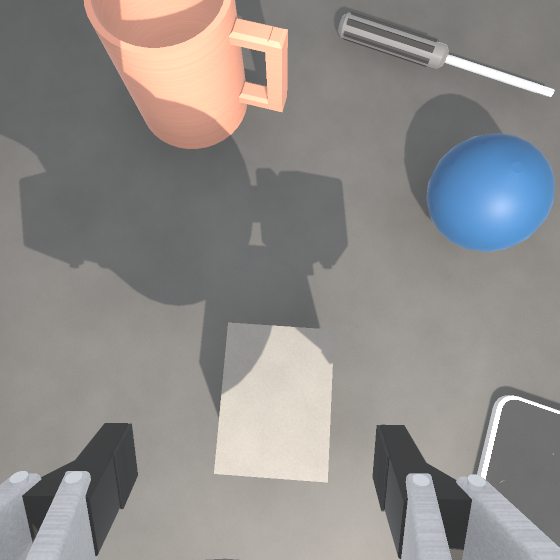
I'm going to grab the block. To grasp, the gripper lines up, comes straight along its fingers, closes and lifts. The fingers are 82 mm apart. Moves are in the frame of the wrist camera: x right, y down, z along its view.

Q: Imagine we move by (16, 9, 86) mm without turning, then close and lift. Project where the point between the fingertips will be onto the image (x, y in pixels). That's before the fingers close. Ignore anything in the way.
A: (292, 405)

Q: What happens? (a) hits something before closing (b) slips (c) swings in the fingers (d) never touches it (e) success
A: e
